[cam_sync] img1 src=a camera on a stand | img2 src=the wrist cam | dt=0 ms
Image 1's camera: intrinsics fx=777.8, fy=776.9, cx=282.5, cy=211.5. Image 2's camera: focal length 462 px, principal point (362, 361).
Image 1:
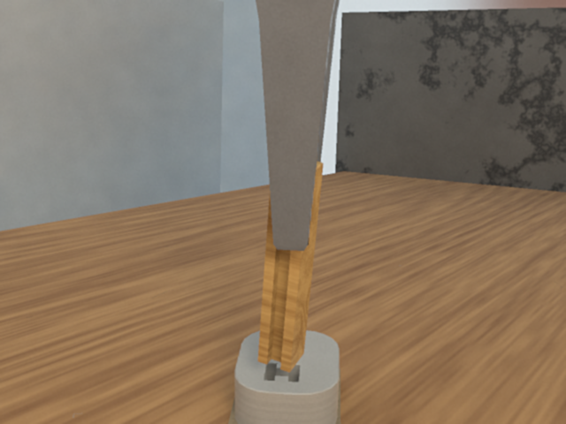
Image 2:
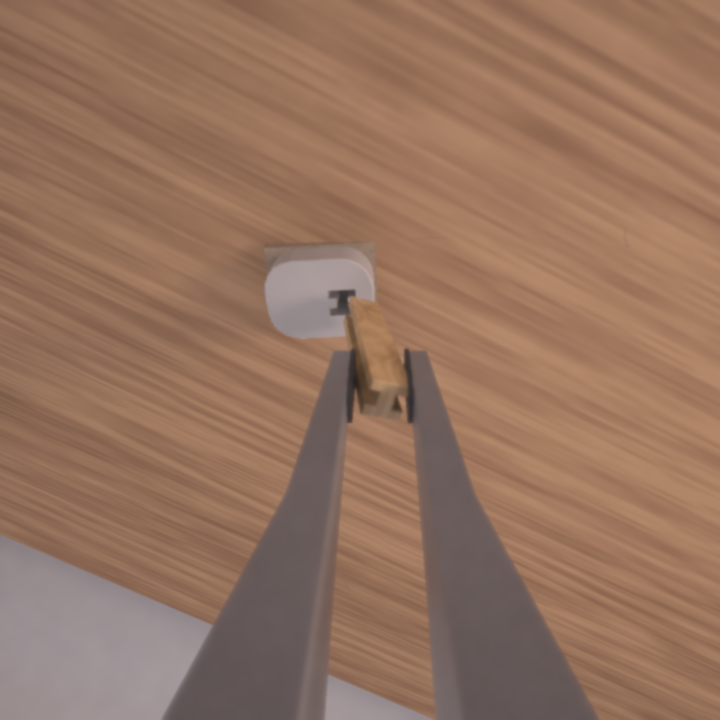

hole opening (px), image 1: (282, 372)
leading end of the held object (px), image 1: (280, 358)
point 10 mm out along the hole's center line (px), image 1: (282, 342)
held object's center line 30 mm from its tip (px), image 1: (288, 270)
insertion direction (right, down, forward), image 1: [-0.02, 0.95, 0.31]
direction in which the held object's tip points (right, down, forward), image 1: [-0.07, 0.89, 0.45]
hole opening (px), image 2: (342, 303)
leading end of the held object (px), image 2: (360, 311)
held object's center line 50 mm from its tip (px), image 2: (379, 377)
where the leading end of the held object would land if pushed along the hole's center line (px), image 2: (361, 302)
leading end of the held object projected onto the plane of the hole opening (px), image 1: (280, 384)
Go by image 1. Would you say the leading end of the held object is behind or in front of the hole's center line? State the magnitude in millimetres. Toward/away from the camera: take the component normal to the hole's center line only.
in front, 7.1 mm
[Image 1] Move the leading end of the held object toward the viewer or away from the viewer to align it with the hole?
away
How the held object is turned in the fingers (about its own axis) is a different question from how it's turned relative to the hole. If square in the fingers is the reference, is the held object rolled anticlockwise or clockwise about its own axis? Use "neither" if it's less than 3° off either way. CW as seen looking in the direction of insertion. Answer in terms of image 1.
clockwise
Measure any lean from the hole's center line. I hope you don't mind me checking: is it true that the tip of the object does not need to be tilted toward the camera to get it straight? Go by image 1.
No
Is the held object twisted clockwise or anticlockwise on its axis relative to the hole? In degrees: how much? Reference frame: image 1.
clockwise, 20°
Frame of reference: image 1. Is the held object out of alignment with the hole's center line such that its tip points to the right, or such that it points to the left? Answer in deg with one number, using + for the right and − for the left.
-3
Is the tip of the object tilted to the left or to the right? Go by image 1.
The tip is tilted to the left.
